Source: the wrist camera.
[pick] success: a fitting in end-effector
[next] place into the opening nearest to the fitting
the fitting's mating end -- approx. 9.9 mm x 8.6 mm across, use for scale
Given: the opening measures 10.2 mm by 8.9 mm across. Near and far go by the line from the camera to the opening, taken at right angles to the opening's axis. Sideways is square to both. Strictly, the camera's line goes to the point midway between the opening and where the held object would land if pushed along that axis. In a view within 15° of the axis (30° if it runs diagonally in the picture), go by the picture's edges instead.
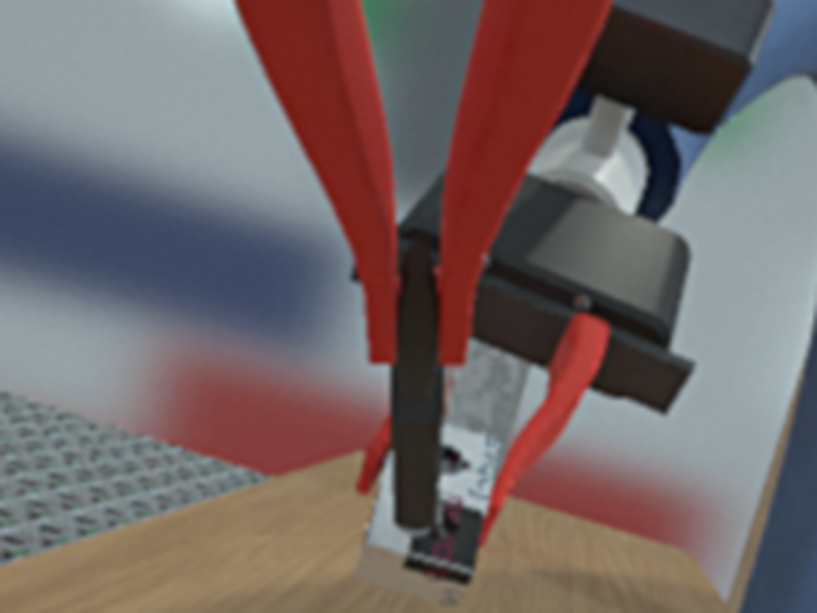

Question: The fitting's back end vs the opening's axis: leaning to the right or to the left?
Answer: Left

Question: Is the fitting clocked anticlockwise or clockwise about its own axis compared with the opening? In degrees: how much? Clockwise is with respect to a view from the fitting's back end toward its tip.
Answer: Anticlockwise, 12°

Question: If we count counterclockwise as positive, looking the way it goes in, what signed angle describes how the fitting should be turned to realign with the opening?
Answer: -12°

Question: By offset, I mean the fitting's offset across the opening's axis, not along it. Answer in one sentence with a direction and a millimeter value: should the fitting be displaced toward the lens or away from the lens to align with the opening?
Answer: It should be displaced 3.8 mm away from the lens.

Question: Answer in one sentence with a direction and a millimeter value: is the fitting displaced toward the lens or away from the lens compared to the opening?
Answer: It is displaced 3.8 mm toward the lens.

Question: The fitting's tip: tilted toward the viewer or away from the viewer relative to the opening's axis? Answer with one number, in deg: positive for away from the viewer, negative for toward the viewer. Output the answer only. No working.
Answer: 8

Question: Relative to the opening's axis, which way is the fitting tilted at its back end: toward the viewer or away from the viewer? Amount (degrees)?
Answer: Toward, 8°
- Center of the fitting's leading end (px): (415, 519)
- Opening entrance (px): (433, 520)
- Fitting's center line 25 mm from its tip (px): (416, 463)
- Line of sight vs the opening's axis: 32°
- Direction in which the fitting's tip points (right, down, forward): [-0.01, 0.55, 0.84]
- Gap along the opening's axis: 3.5 mm
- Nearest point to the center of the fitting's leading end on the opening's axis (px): (436, 513)
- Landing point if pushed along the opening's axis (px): (412, 527)
